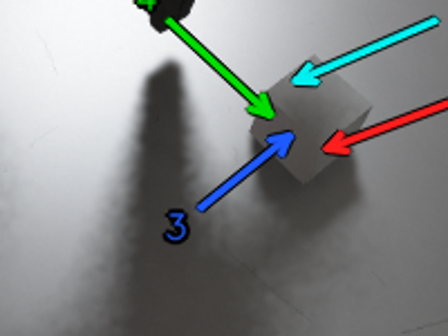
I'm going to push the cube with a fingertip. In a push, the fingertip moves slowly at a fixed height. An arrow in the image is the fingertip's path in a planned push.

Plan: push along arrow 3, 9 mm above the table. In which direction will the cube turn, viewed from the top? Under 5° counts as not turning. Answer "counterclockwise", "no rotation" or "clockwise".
no rotation
